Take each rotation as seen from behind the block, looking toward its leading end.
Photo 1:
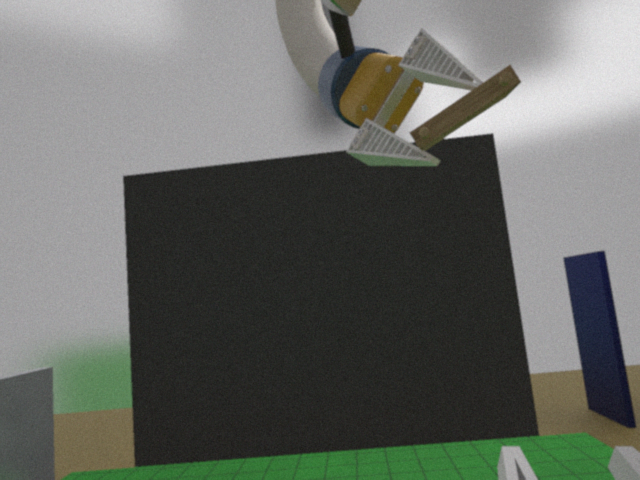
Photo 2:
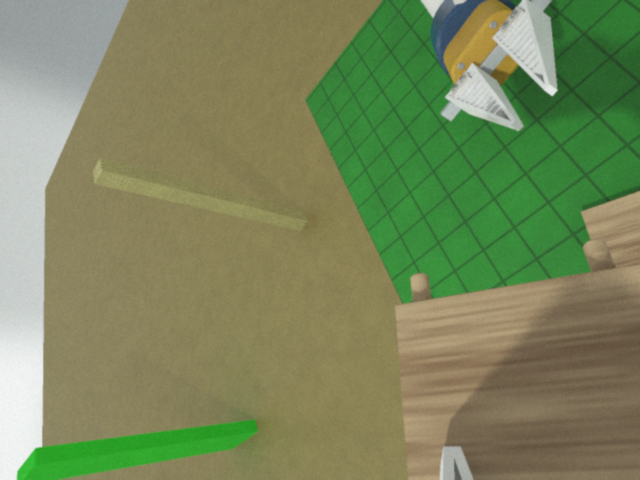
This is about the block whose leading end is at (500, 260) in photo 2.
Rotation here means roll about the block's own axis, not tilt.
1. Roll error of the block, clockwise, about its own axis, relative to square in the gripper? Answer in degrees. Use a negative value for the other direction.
-24.5
